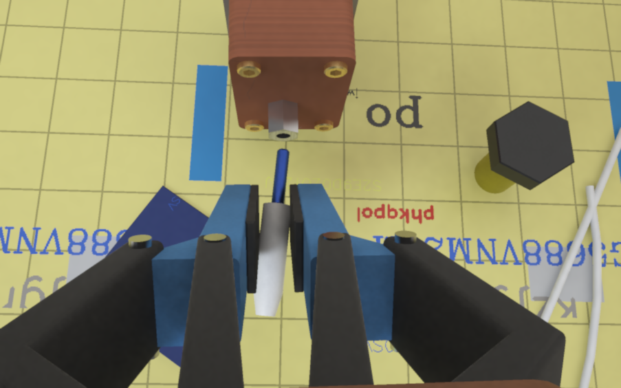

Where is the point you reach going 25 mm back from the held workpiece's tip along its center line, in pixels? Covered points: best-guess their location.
[275, 227]

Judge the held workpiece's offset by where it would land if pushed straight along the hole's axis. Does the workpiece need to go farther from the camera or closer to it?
Closer to the camera, by 2 mm.

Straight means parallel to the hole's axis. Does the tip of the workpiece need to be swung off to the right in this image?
No.

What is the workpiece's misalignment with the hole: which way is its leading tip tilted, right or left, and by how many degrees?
Right, 7.0 degrees

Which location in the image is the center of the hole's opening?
[283, 135]

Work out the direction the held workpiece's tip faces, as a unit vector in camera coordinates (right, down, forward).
[0.10, -0.98, 0.19]

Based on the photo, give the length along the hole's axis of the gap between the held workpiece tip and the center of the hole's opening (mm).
4

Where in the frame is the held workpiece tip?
[283, 149]

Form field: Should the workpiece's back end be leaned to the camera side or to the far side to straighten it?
The back end should be leaned 4.6° to the camera side.

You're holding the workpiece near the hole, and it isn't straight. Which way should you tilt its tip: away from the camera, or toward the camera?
away

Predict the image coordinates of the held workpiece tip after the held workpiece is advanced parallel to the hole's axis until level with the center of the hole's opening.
[283, 138]

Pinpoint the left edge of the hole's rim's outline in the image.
[276, 135]

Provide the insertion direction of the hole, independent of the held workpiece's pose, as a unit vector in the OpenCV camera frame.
[-0.03, -0.96, 0.27]
